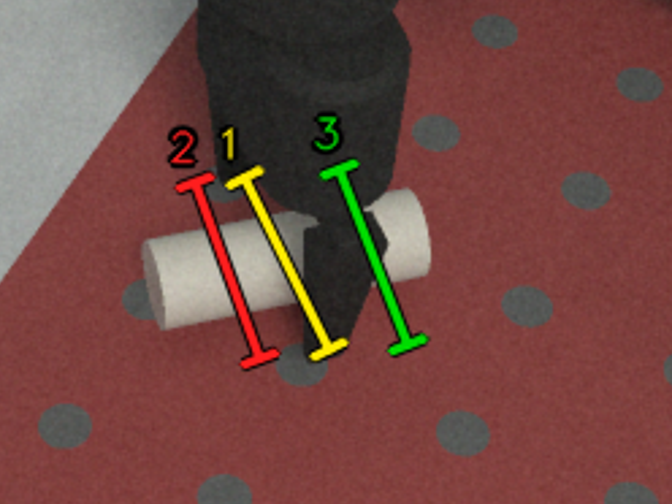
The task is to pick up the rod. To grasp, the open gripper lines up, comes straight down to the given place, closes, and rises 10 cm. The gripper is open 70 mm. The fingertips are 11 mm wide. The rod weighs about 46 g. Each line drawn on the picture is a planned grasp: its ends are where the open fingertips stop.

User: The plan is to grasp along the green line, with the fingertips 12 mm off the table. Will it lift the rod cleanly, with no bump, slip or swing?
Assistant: Yes.
